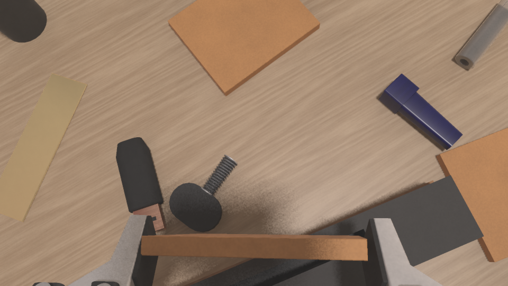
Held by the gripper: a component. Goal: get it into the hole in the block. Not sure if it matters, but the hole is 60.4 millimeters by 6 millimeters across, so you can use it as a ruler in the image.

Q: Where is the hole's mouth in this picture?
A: [293, 267]

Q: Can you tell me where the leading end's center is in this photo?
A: [275, 241]

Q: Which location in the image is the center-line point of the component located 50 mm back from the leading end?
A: [248, 247]

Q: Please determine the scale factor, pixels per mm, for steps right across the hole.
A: 2.7

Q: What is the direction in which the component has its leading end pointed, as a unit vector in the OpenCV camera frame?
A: [0.19, 0.19, 0.96]

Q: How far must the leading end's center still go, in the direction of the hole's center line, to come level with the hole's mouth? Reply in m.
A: Hard to tell from nearly end-on: about 0.0000 to 0.0110 m. A side view would settle it.

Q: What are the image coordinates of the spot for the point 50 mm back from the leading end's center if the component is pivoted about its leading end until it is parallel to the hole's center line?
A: [272, 235]

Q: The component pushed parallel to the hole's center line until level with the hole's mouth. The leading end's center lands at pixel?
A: [276, 242]

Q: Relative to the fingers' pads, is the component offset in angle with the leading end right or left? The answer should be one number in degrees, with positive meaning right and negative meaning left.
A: 10

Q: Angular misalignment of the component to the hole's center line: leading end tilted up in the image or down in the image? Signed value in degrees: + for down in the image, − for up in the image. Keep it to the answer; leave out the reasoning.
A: -4

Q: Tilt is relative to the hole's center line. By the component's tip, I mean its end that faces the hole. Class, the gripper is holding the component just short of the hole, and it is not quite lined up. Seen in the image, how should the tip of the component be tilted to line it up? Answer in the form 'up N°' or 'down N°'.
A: down 4°

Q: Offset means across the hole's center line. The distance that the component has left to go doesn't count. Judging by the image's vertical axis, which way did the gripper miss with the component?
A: Up

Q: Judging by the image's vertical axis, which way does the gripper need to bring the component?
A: Down

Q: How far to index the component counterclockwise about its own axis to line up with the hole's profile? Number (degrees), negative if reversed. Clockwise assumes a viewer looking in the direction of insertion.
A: 23

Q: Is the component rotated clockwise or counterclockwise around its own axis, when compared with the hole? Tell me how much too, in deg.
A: Clockwise, 23 degrees

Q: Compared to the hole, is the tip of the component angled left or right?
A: Right.

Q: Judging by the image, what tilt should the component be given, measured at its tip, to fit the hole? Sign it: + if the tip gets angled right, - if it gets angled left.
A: -7°
